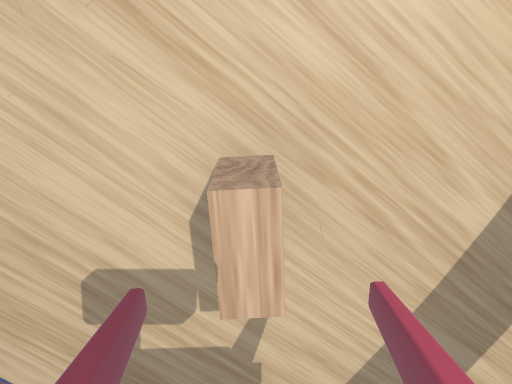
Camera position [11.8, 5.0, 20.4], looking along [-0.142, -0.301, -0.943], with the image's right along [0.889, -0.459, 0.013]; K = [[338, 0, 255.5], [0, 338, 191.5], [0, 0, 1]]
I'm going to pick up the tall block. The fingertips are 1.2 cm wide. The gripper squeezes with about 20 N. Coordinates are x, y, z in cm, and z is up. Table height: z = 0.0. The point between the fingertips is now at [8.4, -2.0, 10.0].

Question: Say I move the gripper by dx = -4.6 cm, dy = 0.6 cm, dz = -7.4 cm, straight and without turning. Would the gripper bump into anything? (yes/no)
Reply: yes

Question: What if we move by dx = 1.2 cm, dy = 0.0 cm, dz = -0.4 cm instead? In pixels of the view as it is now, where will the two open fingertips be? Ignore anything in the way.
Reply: [175, 281] and [395, 274]

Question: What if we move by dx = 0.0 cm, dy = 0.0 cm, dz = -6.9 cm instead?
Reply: [182, 221] and [328, 217]

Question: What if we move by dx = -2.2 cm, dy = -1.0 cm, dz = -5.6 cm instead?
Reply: [152, 263] and [303, 259]
